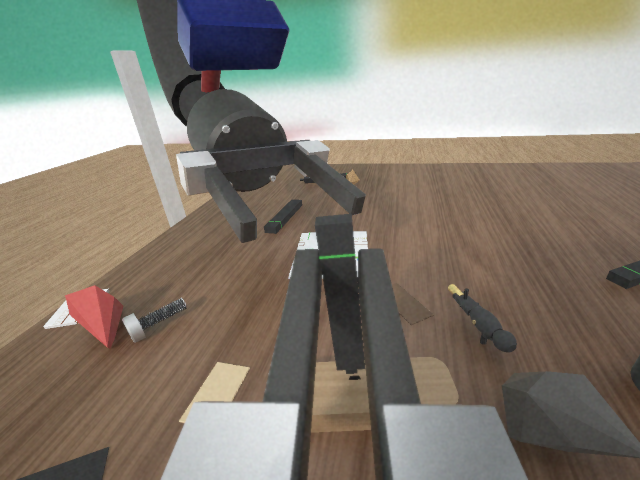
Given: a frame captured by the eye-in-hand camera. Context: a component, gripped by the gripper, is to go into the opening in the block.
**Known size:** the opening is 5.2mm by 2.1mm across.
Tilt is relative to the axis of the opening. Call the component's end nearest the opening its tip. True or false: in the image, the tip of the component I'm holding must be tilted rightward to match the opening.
False
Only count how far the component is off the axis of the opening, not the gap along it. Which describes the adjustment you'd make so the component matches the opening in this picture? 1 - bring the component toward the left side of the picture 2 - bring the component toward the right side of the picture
2
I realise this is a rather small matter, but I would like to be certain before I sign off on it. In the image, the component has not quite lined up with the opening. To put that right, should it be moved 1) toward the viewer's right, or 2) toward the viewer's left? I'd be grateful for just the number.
1
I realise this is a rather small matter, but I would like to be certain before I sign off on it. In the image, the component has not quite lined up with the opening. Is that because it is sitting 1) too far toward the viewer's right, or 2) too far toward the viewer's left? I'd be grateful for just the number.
2
